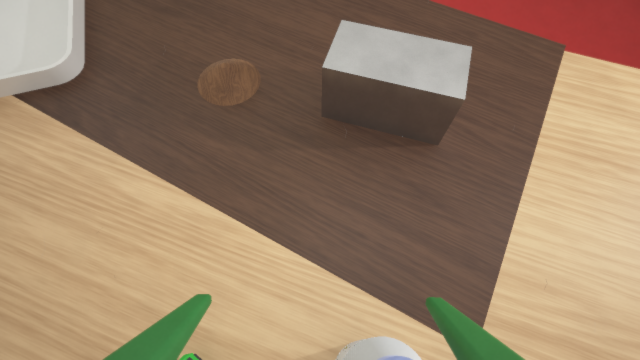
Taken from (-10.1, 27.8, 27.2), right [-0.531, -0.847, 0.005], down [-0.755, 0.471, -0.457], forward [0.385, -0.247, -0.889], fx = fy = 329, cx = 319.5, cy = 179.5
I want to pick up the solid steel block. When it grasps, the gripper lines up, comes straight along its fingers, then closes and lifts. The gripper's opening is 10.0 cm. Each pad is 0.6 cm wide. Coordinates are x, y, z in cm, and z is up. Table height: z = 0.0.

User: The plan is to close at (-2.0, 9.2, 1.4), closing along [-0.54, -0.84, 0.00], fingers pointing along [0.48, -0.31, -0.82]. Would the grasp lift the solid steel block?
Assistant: No.
